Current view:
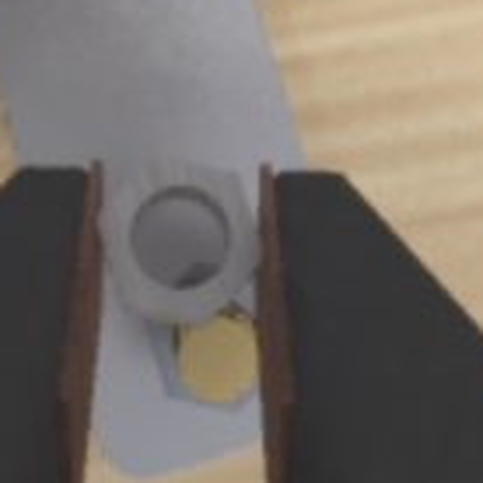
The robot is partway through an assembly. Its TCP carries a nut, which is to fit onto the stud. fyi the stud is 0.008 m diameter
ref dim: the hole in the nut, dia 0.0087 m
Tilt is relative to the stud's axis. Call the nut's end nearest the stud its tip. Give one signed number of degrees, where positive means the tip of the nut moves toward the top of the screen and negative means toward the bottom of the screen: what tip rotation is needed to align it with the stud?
15.7

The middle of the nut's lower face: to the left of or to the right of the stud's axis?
left

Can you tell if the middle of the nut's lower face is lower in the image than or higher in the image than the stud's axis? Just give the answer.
higher

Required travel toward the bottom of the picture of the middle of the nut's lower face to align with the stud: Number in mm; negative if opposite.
+11
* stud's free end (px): (218, 358)
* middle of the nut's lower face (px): (178, 248)
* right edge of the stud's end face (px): (258, 358)
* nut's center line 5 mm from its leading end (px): (179, 239)
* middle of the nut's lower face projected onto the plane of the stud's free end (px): (178, 237)
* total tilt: 15.9 deg
